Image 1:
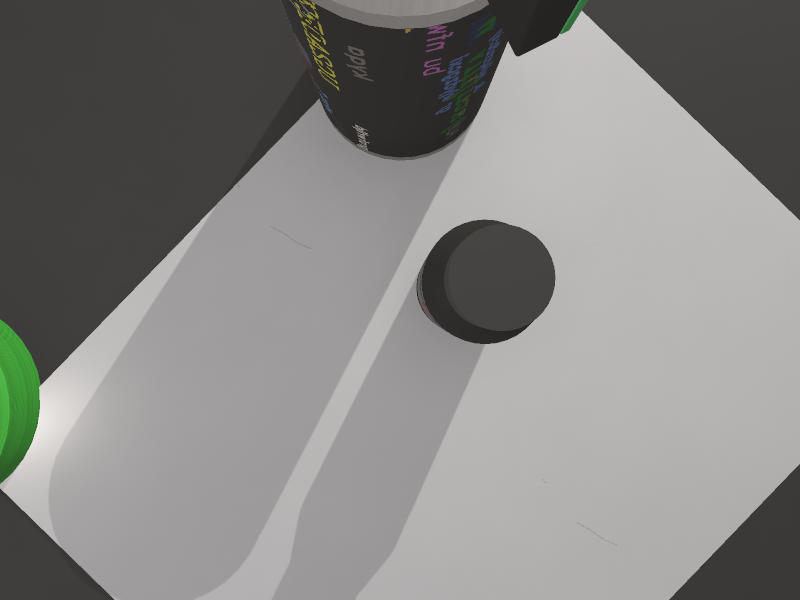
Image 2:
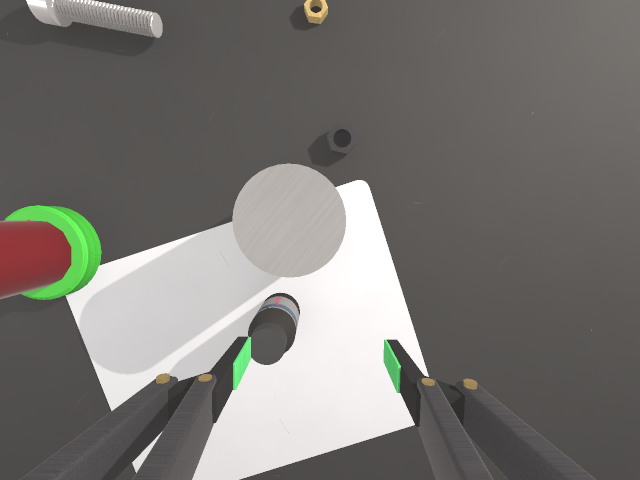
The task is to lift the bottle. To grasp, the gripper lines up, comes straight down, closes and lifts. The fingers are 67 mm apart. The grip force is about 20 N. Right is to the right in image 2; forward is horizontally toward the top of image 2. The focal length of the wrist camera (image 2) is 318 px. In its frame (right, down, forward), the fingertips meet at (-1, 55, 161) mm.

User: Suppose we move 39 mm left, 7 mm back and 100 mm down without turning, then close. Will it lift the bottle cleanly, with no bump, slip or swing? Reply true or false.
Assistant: false
